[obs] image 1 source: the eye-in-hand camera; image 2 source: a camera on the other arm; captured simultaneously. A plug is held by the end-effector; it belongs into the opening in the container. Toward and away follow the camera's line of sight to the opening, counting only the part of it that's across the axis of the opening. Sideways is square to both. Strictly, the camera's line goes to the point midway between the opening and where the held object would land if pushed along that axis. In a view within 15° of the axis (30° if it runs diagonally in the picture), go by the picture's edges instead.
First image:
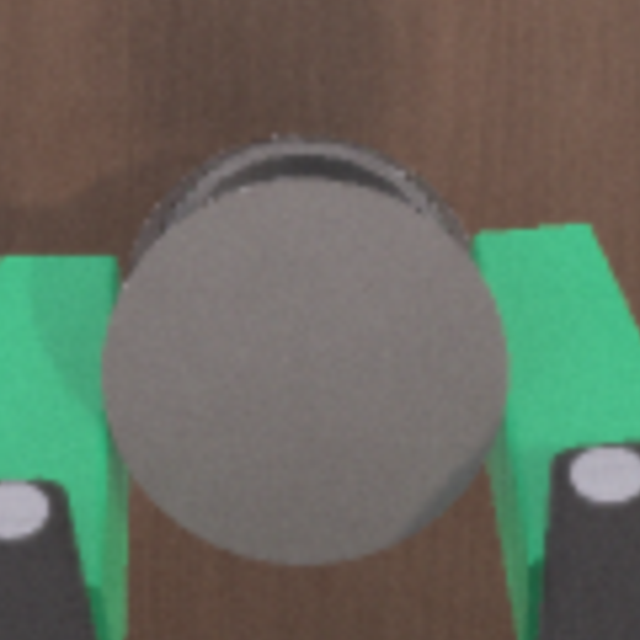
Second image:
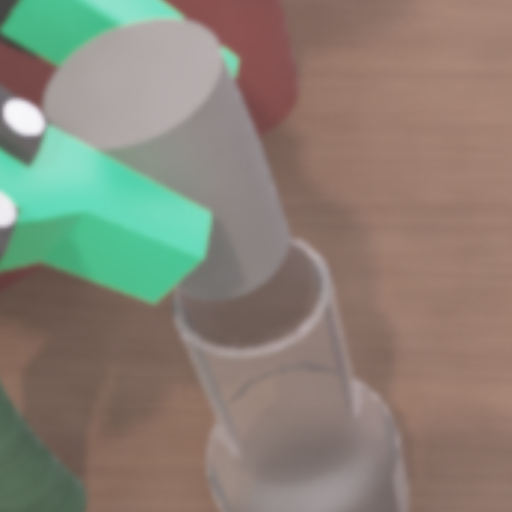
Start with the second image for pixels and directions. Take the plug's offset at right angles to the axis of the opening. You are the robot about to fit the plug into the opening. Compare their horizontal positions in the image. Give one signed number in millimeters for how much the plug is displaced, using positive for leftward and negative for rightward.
+1 mm
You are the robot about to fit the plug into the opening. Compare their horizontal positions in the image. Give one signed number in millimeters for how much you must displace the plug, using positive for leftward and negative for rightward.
-1 mm
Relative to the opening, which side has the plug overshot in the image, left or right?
Left
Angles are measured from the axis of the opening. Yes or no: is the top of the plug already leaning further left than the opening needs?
yes
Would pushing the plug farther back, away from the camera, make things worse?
Yes
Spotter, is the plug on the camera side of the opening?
No
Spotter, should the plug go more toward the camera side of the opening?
Yes
